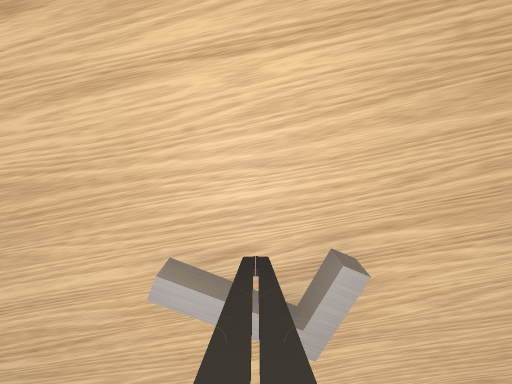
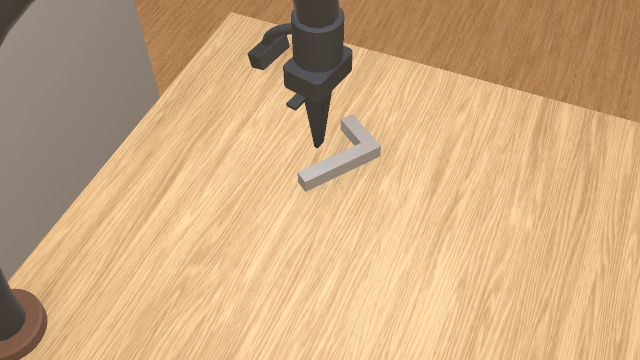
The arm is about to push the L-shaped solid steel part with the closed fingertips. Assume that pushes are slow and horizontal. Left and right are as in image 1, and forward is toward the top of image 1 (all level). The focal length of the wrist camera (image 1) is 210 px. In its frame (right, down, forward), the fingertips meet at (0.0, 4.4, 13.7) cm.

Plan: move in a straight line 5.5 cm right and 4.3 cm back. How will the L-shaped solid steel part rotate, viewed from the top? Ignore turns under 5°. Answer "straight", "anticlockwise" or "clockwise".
clockwise
